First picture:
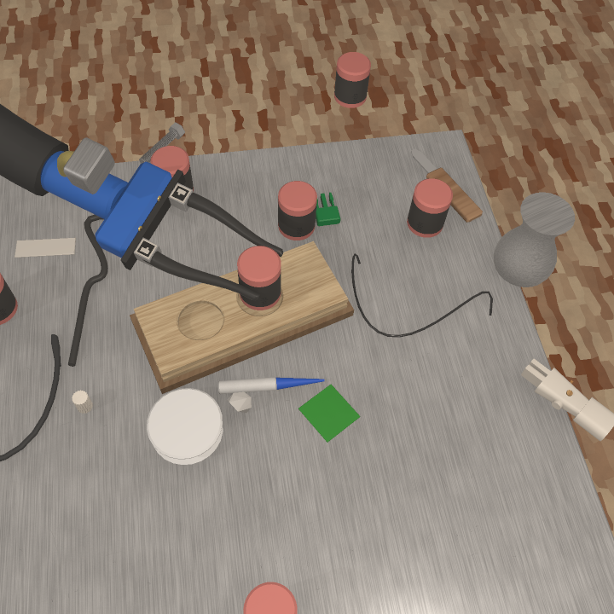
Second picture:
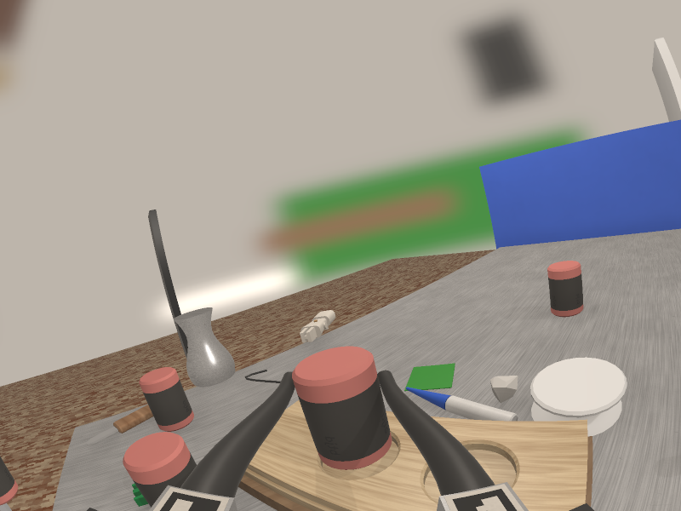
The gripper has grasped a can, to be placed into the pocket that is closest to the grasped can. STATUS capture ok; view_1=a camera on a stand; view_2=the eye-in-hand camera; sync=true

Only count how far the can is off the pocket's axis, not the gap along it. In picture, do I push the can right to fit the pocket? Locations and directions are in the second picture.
Yes
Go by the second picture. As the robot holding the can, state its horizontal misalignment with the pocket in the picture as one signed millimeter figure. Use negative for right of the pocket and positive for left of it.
+1 mm
